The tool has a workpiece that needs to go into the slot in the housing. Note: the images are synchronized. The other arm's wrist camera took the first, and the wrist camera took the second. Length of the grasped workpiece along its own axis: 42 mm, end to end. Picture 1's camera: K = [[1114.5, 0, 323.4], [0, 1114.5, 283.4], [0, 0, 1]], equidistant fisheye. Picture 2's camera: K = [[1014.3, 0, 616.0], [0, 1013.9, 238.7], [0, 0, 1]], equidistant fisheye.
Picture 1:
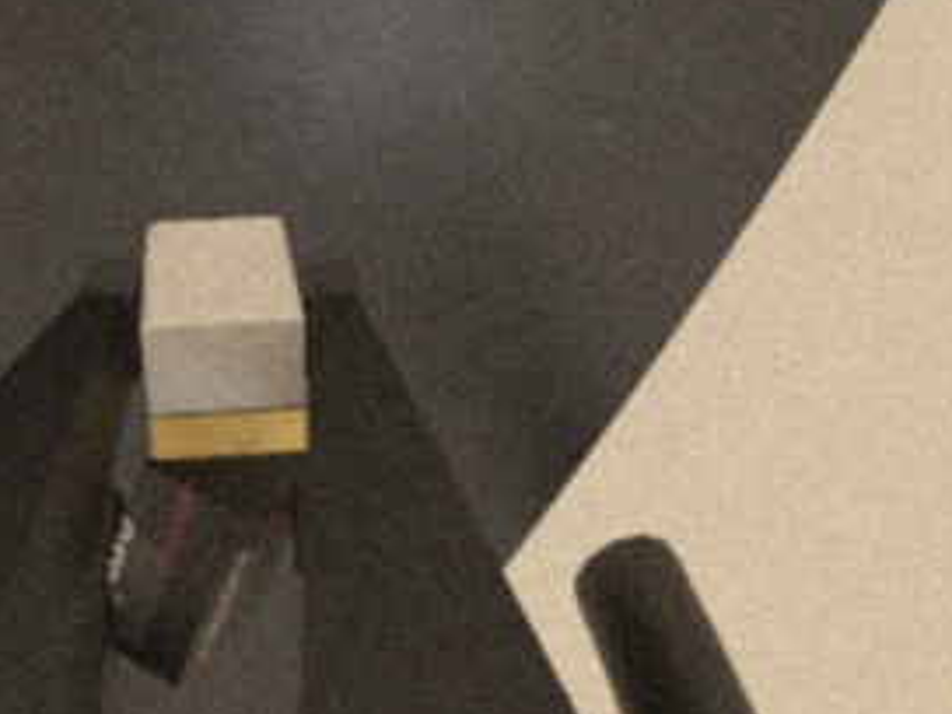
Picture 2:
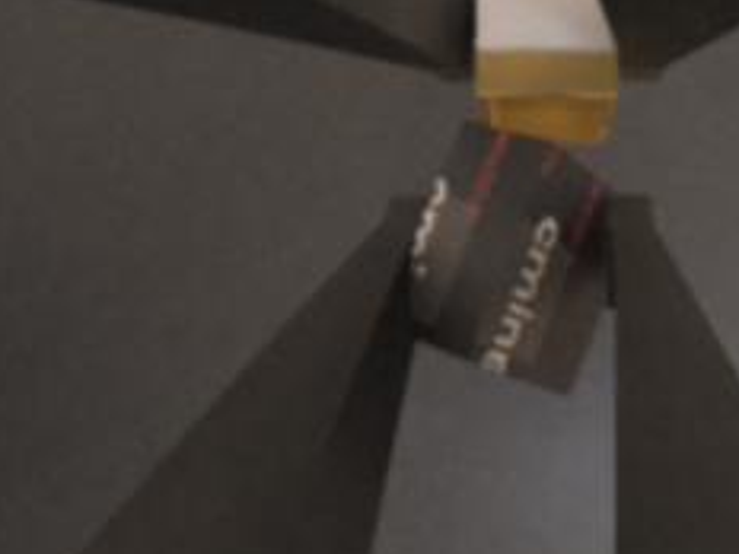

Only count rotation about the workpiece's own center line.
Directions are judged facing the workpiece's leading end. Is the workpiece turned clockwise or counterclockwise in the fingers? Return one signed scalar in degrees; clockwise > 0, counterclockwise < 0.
+26

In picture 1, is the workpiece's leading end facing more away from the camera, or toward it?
toward

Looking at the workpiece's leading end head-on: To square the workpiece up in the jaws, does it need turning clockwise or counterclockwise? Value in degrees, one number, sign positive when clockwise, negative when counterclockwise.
-26

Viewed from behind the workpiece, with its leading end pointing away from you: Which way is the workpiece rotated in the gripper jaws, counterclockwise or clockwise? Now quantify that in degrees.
counterclockwise, 26°
